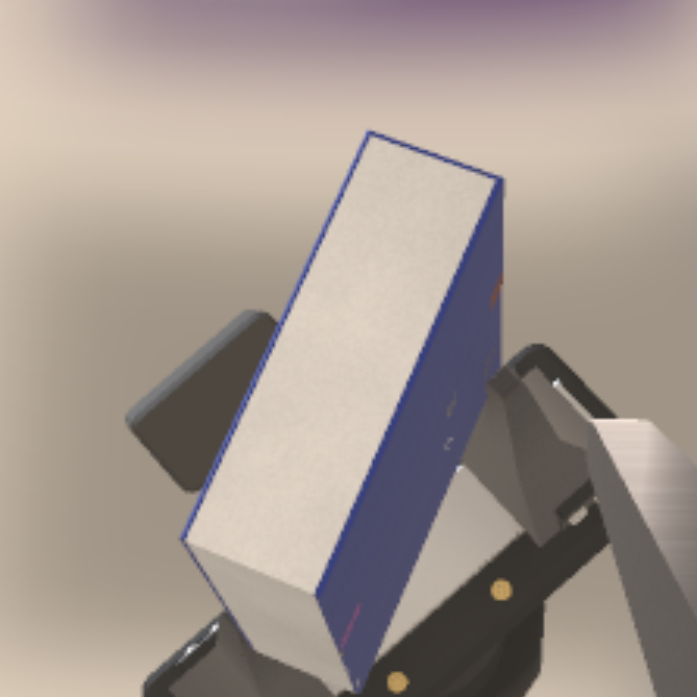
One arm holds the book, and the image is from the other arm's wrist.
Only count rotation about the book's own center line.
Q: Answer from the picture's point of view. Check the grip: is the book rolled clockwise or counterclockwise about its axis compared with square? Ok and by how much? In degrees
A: 25.9 deg counterclockwise
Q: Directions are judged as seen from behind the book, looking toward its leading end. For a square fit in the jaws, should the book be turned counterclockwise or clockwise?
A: Counterclockwise
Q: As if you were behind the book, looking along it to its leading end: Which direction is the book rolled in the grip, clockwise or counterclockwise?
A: Clockwise
